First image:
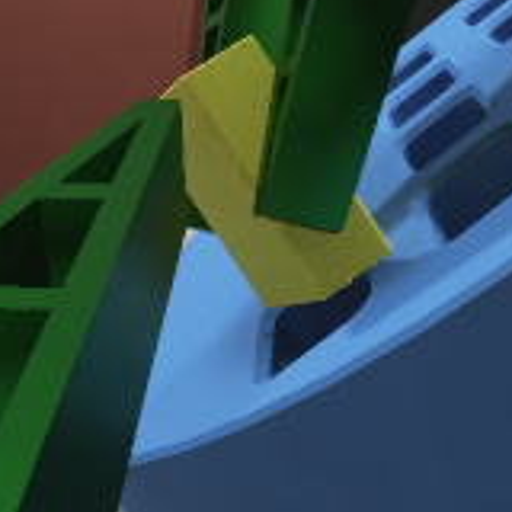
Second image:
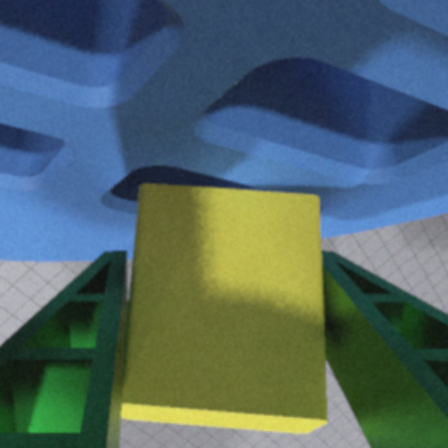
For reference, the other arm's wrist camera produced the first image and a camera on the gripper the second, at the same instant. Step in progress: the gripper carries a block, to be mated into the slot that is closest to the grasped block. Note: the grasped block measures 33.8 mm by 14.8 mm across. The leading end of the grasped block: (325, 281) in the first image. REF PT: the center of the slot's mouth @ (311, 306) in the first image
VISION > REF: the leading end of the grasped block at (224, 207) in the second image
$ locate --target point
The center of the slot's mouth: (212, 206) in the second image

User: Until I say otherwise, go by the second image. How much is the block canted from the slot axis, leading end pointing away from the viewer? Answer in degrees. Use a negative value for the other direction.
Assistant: 8
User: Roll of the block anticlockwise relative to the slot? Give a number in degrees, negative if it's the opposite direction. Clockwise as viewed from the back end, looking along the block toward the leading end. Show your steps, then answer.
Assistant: Across its leading end, its midline runs from (139, 201) to (311, 213)
Matched to the slot, that would run from (149, 181) to (292, 231)
So it's rolled about 27° anticlockwise
Final answer: 27
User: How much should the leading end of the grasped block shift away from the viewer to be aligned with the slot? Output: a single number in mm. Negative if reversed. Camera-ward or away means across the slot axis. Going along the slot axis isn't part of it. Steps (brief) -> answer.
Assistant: The second image: leading end at (224, 207), slot at (212, 206)
The first image: leading end at (325, 281), slot at (311, 306)
Let g be the gap along the axis, d the offset away from the second image's camera, and s the offset to the right in the second image
s ≈ 2.5 mm
In the second image it looks 0.4 mm out along the axis: 0.93 g + 0.36 d = 0.4
In the first image it looks 4.6 mm across the axis (right is positive): -0.92 d + 0.38 s = 4.6
Solving: g = 2.0 mm, d = -4.0 mm
Final answer: 4.0
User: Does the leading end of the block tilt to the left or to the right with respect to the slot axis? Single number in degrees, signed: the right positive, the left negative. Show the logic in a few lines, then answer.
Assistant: Leading end at (224, 207)
30 mm back along its center line: (220, 355)
If it were straight, that would be at (226, 360)
The difference has a component of 6.2 px to the left
At about 5.57 px/mm, that's 6.2 / 5.57 = 1.1 mm
Its back end leans asin(1.1 / 30) = 2° that way, so its leading end points to the right
Final answer: 2
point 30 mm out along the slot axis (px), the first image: (199, 173)
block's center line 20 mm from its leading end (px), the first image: (261, 184)
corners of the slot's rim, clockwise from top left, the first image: (268, 306), (354, 240), (362, 305), (259, 383)
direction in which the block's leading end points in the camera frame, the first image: [0.55, 0.84, 0.05]
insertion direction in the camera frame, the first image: [0.63, 0.77, 0.15]
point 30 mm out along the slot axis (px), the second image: (212, 352)
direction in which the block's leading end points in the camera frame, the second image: [0.08, -0.92, 0.38]
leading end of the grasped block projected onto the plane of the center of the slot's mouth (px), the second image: (224, 198)
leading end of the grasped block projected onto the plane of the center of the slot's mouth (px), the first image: (332, 289)
